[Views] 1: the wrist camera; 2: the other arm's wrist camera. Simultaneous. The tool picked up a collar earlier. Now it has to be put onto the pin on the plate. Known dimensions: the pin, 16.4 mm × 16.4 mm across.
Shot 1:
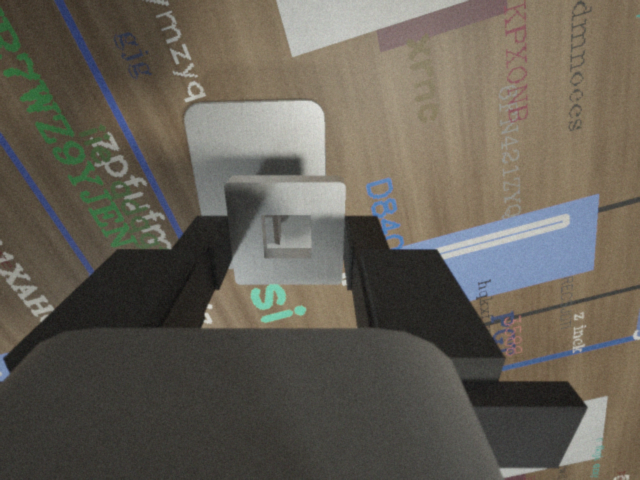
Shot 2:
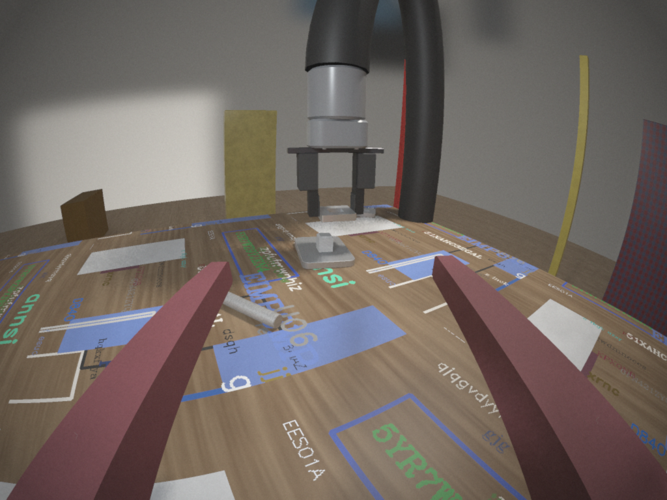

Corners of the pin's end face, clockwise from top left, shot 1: (242, 218), (272, 217), (274, 243), (246, 244)
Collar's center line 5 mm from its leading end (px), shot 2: (335, 212)
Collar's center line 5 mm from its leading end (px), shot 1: (287, 233)
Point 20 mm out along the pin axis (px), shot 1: (253, 254)
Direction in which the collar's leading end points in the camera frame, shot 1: [0.00, -0.44, 0.90]

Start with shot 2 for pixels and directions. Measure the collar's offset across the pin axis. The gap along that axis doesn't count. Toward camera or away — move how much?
12.8 mm toward the camera.

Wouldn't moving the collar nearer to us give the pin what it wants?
Yes

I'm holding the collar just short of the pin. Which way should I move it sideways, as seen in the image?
Left.
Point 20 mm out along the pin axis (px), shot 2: (325, 217)
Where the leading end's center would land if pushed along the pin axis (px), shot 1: (289, 208)
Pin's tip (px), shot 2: (324, 234)
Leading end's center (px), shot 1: (288, 227)

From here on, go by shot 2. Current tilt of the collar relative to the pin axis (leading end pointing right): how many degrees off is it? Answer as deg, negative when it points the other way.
+2

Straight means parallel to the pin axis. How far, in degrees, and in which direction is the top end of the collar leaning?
2° to the left
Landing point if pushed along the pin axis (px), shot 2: (334, 231)
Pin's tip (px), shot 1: (259, 231)
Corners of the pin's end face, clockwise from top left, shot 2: (318, 232), (328, 232), (331, 236), (320, 236)
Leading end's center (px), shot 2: (335, 216)

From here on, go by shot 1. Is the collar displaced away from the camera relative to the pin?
No

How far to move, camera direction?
12.5 mm away from the camera.

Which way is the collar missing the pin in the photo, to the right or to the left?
It's missing it to the right.
